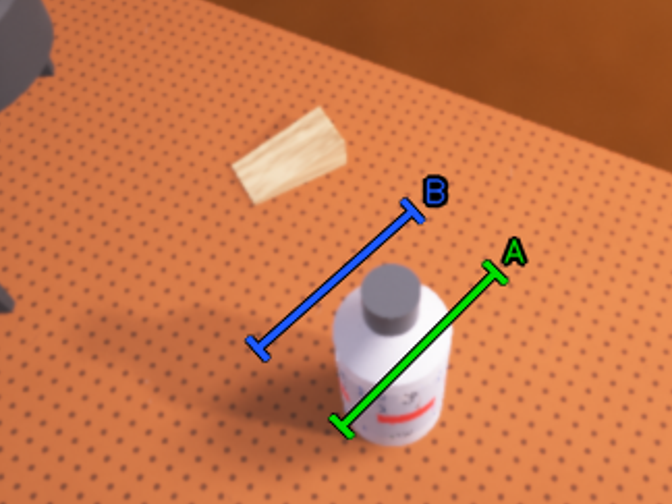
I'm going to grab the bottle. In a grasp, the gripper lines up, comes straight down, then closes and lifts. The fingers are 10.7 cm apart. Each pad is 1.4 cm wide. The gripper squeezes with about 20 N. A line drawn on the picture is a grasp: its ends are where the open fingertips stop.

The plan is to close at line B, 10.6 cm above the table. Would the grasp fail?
Yes.
